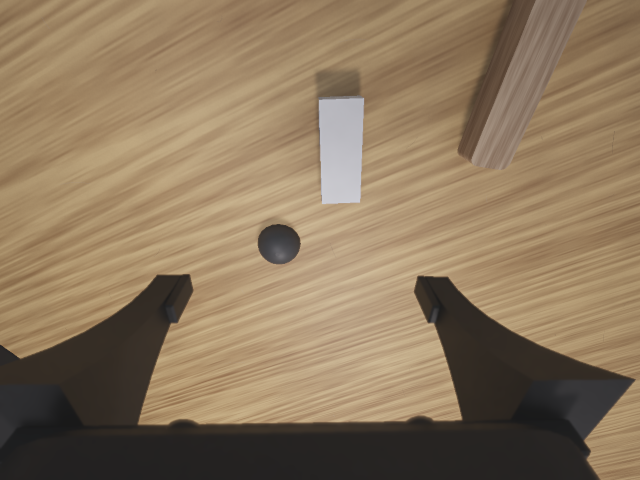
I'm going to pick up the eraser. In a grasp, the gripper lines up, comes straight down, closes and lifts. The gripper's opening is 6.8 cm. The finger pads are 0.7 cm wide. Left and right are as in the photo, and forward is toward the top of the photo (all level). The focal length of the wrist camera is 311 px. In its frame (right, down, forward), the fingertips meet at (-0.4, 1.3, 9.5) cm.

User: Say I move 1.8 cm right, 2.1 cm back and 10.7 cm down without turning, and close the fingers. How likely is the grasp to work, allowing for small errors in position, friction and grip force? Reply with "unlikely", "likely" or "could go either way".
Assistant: could go either way
